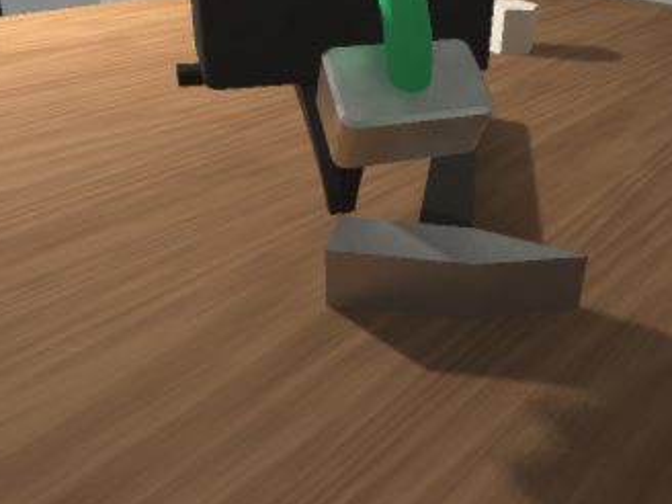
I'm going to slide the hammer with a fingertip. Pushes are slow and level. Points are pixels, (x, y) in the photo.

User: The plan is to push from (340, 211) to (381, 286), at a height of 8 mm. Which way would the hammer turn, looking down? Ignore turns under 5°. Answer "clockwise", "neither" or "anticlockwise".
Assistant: anticlockwise
